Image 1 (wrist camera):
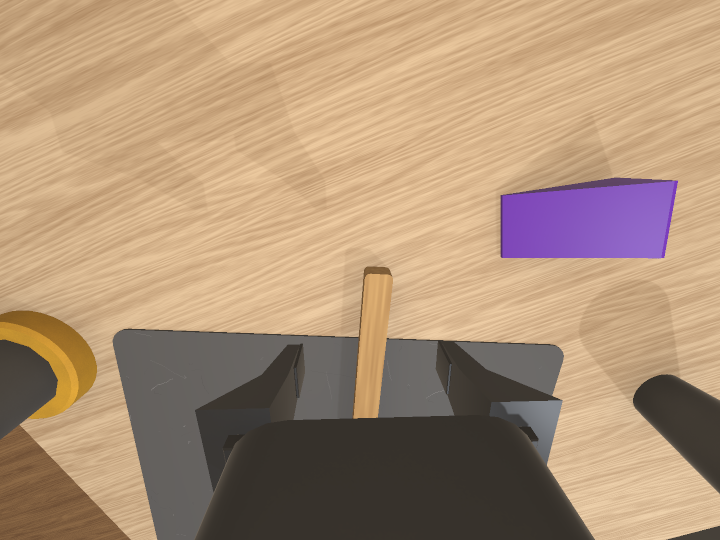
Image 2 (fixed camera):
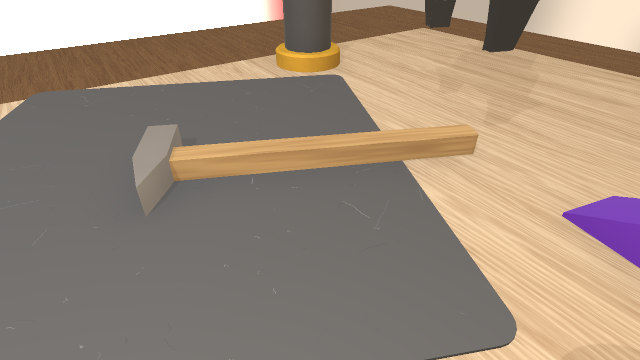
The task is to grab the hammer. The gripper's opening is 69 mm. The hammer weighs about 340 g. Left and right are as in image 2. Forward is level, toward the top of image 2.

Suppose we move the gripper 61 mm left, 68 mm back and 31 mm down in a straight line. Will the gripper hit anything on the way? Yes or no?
No
